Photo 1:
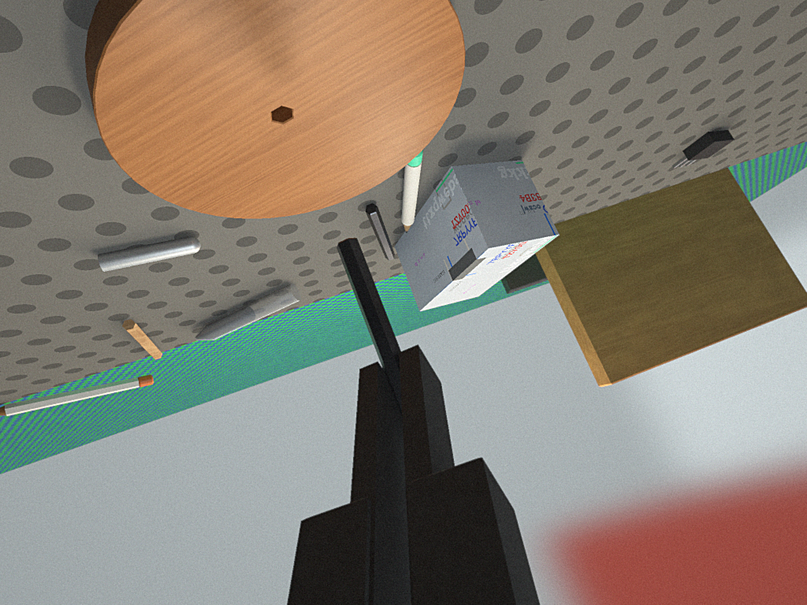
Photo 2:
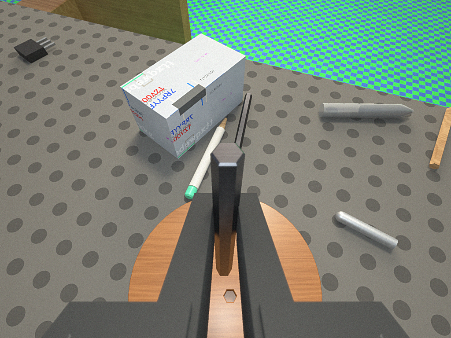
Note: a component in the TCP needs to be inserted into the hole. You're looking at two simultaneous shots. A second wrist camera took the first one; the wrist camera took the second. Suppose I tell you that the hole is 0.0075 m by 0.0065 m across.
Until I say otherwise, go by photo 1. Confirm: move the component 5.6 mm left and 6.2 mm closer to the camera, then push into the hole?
No. Swing the component's back end 7° closer to the camera, pivoting on its leading end. Then make that move, and slide it straight in.
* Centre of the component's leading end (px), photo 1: (346, 241)
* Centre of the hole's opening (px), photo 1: (282, 115)
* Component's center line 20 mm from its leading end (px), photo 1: (369, 302)
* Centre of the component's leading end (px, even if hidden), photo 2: (223, 268)
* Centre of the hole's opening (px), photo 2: (230, 295)
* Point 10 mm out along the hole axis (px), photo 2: (230, 294)
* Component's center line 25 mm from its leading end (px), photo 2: (224, 248)
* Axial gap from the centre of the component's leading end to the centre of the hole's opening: 44.4 mm
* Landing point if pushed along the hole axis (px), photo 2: (224, 281)
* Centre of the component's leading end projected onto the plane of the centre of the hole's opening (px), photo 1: (303, 123)
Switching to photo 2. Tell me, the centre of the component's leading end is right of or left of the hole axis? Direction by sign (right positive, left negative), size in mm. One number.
-3.4
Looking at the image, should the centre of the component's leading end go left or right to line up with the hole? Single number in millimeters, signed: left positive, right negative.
-3.4
